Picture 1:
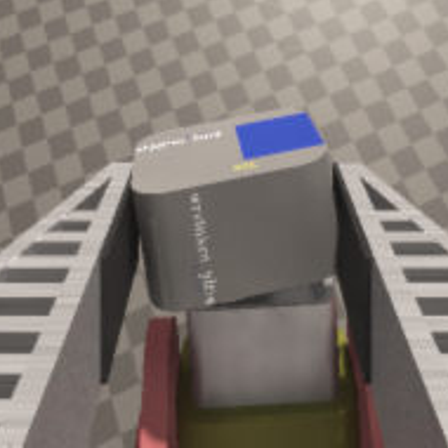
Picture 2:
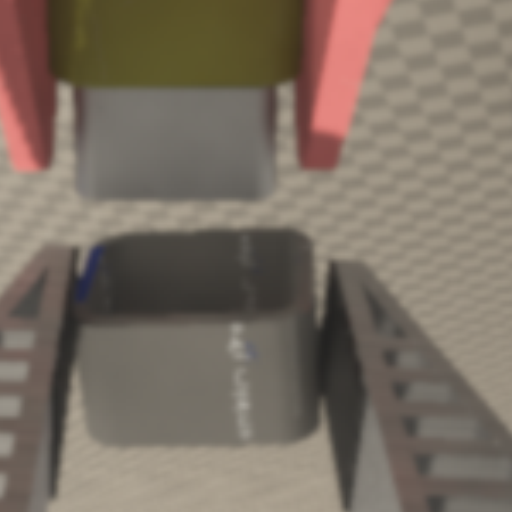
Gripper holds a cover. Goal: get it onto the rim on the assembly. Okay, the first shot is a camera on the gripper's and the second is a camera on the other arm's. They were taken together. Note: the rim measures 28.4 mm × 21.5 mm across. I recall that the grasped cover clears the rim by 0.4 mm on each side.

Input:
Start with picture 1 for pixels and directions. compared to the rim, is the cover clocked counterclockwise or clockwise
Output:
counterclockwise
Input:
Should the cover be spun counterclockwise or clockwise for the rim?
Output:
Clockwise
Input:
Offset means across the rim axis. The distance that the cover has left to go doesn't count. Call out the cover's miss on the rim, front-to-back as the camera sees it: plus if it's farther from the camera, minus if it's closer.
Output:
-12 mm
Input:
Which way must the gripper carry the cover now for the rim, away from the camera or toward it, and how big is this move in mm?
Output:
Away from the camera, 12 mm.
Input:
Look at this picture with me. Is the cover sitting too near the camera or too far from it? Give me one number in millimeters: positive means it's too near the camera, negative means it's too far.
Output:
+12 mm
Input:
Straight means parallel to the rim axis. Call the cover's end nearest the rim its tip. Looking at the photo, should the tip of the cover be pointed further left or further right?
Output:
It should be pointed further left.
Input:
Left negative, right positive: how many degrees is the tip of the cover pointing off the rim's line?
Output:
5°
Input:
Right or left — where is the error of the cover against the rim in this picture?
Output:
Left
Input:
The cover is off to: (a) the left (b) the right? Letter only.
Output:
a
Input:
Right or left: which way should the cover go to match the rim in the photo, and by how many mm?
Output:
Right, 3 mm
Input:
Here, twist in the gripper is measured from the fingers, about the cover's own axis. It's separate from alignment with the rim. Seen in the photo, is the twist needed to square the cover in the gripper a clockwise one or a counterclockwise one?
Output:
It's a clockwise twist.
